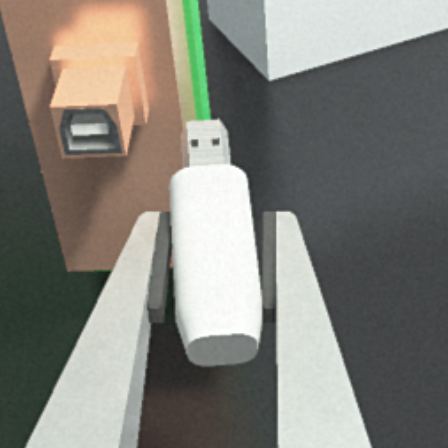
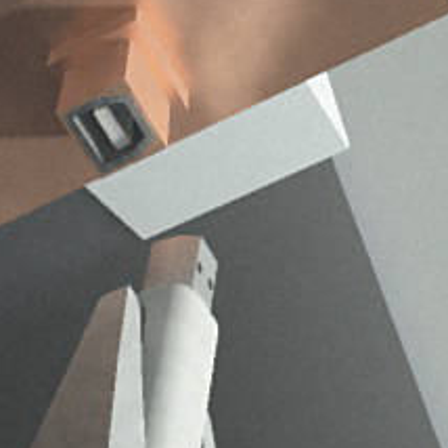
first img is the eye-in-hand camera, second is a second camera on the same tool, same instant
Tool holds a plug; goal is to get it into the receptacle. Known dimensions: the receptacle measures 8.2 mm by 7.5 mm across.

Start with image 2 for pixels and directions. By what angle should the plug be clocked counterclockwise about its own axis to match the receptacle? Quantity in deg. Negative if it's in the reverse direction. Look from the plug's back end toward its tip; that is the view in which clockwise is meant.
3
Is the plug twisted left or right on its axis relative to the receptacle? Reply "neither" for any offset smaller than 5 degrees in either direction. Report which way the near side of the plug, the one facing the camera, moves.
neither
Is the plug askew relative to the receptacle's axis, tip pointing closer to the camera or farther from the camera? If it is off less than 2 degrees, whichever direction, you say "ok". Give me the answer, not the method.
closer
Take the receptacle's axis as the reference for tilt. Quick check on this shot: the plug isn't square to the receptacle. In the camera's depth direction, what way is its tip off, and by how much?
Toward the camera, 10°
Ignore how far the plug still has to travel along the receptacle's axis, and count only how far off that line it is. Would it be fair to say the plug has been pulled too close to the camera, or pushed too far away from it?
pushed
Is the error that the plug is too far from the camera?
Yes
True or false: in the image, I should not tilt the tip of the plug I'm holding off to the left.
False
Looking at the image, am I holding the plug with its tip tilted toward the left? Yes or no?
No
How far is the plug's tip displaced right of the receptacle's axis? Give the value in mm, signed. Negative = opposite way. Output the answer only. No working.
12.2
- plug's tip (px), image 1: (204, 134)
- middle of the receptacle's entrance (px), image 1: (88, 131)
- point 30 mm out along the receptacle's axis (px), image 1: (59, 241)
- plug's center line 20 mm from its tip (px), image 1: (211, 221)
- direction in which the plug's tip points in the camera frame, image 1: [-0.10, -0.76, 0.64]
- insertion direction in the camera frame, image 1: [0.00, -0.64, 0.77]
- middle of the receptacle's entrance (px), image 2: (111, 130)
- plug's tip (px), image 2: (187, 254)
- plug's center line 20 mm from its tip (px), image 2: (168, 357)
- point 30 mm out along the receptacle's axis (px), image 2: (93, 253)
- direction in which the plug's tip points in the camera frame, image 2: [0.11, -0.76, 0.65]
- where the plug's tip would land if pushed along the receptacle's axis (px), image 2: (187, 240)
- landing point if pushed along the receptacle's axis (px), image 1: (205, 123)
